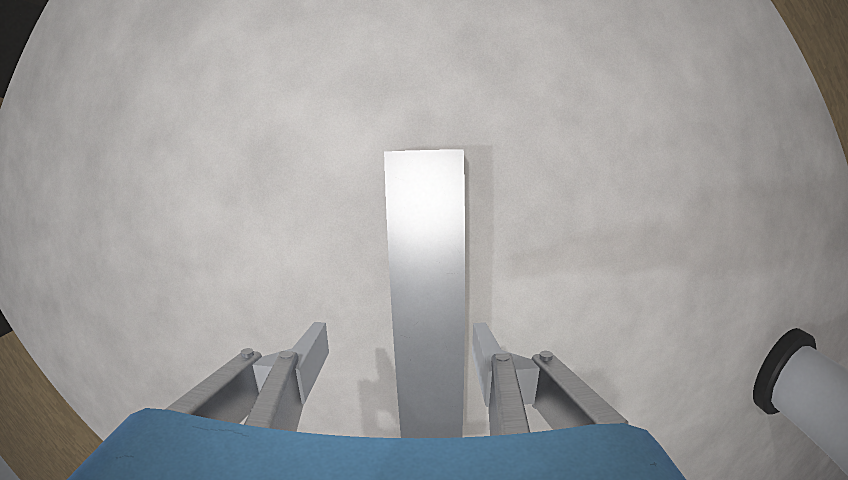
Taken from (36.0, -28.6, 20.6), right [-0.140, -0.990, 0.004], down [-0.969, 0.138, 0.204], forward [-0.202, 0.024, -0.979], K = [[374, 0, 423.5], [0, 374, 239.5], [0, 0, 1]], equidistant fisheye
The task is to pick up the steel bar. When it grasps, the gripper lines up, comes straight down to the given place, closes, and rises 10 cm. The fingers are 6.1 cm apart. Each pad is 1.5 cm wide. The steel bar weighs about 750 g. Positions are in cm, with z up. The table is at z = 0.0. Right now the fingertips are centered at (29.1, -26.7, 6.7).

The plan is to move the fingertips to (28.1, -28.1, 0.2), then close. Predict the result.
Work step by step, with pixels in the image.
Open fingertips: (379, 302) and (483, 301)
Their height above the table: 0.2 cm
Way in: clear.
The fingers overlap it by 1.0 cm from their tips.
Width at the pads: 4.1 cm
Once gripped, the pads press on it head-on.
Weight: about 750 g
Center of mass: (428, 320), 1.0 cm horizontally from the middle of where it's gripped
The pads can hold that.
Answer: It's held firmly, and lifts cleanly.
